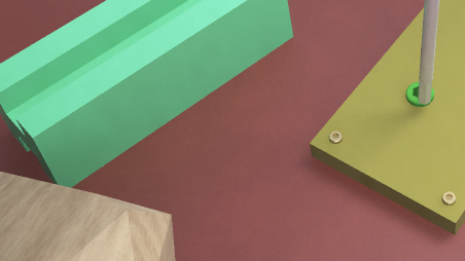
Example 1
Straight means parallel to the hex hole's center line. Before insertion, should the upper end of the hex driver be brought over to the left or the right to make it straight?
left
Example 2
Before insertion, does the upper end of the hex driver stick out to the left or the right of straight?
right
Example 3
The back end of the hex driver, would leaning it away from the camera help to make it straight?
No
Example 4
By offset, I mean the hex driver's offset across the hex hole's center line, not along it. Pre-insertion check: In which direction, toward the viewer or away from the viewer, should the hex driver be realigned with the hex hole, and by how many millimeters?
Away from the viewer, 4.2 mm
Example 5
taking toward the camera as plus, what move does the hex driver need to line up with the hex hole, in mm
-4.2 mm
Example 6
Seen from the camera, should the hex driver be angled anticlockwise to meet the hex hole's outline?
No
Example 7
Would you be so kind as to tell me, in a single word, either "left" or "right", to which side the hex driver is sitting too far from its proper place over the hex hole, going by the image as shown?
right
